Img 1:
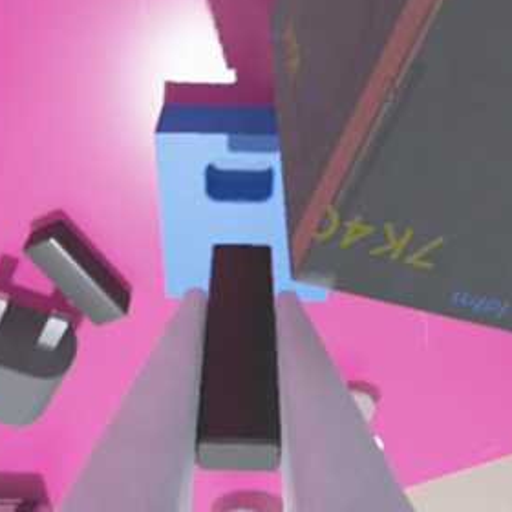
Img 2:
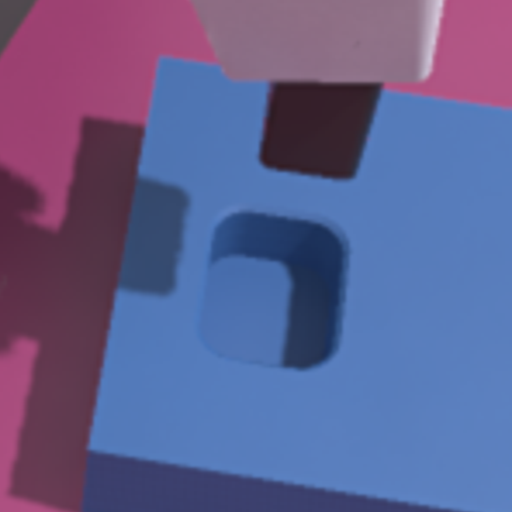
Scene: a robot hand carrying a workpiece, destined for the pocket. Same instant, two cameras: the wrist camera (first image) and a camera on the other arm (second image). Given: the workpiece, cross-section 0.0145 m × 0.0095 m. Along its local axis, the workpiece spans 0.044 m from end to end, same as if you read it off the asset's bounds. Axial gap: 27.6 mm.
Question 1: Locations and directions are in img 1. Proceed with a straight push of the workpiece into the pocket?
Yes. It's lined up and straight, so push it straight in.
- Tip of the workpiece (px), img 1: [241, 255]
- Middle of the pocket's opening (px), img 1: [239, 182]
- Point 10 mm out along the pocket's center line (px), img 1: [238, 206]
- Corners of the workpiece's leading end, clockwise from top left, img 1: [214, 242], [269, 244], [268, 268], [214, 267]
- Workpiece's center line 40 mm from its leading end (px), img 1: [238, 434]
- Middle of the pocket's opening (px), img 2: [273, 284]
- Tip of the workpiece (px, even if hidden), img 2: [313, 119]
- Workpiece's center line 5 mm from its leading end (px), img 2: [321, 86]
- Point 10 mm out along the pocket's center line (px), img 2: [286, 232]
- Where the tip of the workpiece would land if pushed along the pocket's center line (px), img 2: [272, 276]
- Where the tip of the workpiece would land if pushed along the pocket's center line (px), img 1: [243, 182]
